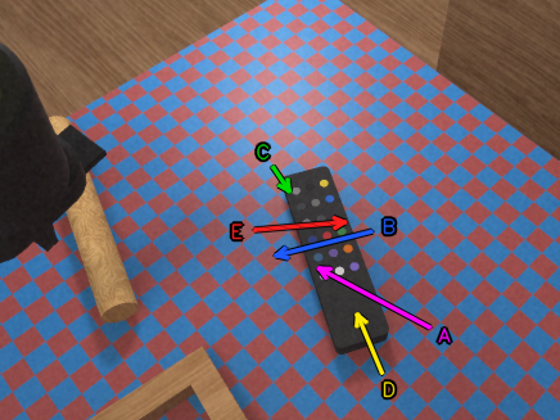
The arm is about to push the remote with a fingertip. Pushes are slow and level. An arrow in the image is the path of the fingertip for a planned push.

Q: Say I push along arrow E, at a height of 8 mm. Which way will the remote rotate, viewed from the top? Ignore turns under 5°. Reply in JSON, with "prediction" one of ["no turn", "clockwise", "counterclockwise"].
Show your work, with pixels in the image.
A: The push goes from [254, 229] to [344, 222].
In the image, it goes mostly right.
The center of mass is at [332, 253].
The push's line passes above the center of mass.
Pushing right, above the center of mass, turns it clockwise.
Answer: {"prediction": "clockwise"}
